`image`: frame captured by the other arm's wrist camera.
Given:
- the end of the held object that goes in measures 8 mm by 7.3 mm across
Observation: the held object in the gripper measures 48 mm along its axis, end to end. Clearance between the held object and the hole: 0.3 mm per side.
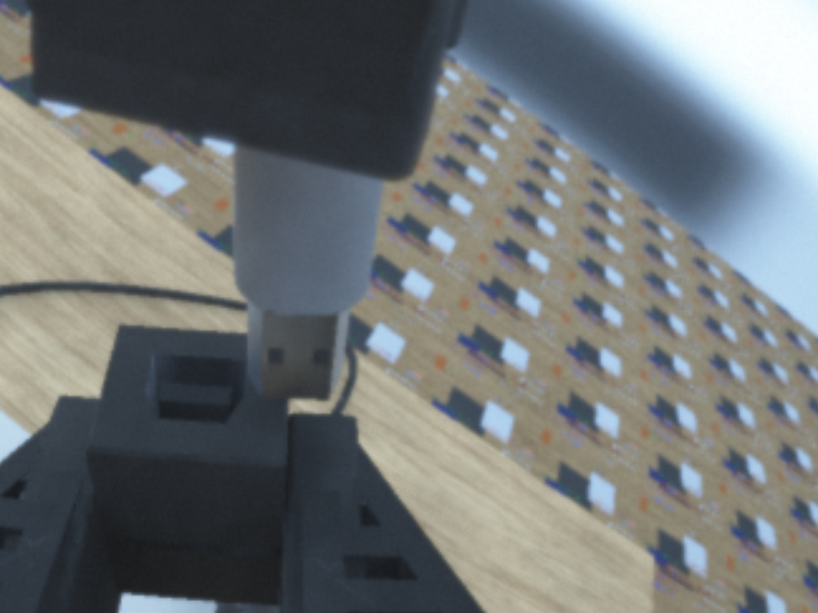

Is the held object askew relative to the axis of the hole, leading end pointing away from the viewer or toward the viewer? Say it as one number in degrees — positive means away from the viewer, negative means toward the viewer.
5
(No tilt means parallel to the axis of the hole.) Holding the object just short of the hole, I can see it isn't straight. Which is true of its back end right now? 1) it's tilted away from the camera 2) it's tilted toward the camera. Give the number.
2
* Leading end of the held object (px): x=294, y=368
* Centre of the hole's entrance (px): x=194, y=387
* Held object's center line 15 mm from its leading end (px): x=303, y=235
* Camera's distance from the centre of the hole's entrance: 7.5 cm
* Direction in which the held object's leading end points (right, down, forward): [-0.08, 0.78, 0.62]
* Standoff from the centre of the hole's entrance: 3 mm
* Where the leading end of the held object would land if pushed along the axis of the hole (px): x=293, y=392
